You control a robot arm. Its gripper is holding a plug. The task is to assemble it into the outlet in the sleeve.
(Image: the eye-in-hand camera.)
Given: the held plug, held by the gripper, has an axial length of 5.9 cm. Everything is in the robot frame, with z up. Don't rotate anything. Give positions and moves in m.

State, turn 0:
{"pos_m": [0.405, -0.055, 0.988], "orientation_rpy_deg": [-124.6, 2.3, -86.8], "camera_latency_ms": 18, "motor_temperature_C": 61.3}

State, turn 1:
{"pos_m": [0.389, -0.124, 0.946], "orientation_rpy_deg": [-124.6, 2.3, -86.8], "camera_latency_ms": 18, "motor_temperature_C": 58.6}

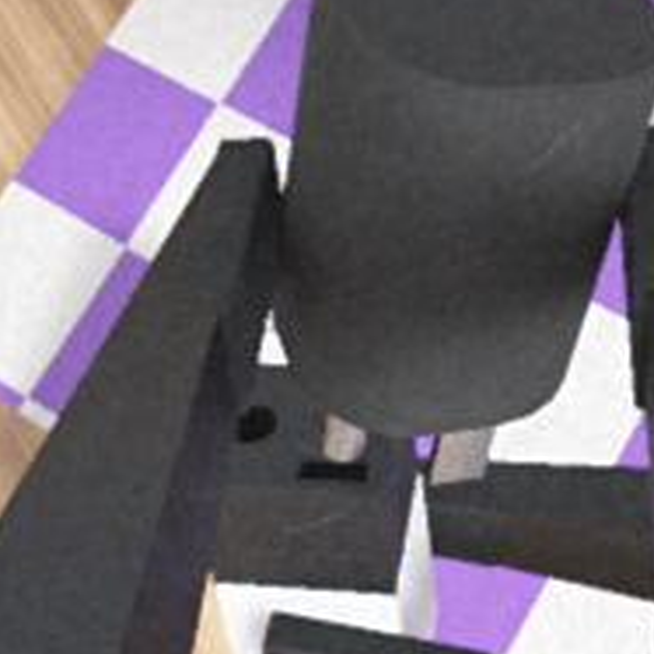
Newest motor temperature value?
58.6 C

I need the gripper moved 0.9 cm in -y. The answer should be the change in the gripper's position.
[0.000, -0.009, 0.000]
